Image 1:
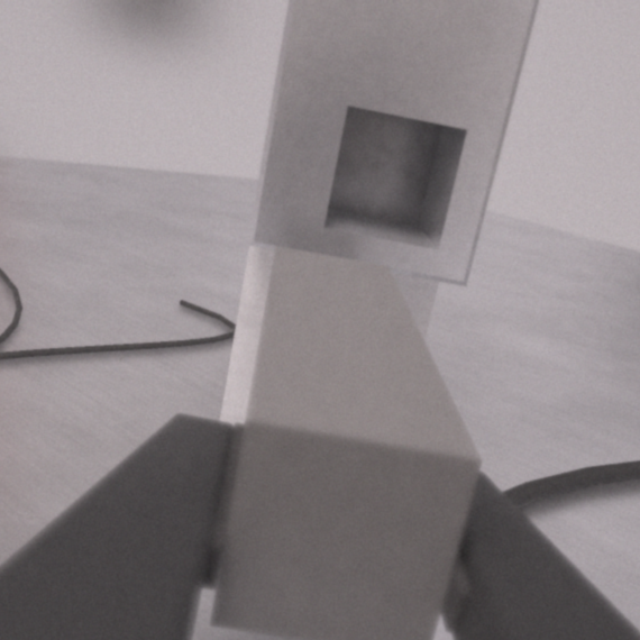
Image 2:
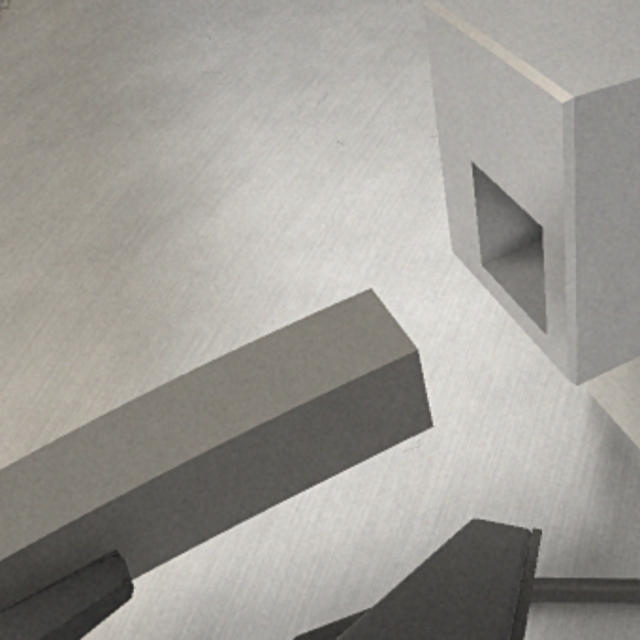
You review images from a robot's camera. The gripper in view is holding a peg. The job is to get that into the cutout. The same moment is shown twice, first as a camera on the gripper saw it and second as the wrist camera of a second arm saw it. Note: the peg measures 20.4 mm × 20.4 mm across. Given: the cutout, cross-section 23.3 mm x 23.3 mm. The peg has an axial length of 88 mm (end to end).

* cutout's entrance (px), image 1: [394, 179]
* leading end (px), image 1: [321, 311]
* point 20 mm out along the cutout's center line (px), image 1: [405, 190]
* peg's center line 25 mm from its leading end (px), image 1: [324, 349]
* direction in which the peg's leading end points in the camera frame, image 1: [0.00, -0.33, 0.94]
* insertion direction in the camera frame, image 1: [0.00, -0.33, 0.94]
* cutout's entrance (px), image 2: [509, 247]
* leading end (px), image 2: [402, 357]
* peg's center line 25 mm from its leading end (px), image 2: [281, 414]
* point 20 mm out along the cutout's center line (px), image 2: [402, 292]
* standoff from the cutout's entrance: 19.1 mm
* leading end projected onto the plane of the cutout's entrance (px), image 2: [490, 317]
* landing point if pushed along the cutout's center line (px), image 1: [319, 288]
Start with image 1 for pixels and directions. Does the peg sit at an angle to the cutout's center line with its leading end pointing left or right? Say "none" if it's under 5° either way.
none
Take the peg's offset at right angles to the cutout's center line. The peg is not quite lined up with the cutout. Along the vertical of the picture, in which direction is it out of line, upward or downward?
Downward
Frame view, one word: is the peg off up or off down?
down
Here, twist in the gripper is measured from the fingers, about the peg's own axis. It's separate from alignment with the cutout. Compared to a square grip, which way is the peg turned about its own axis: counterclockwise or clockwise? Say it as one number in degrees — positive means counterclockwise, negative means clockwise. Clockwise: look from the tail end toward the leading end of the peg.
1
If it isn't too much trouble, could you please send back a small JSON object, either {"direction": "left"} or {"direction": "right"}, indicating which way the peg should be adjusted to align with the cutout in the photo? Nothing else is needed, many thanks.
{"direction": "right"}
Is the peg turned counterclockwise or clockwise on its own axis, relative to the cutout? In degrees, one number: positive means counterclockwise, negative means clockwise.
0
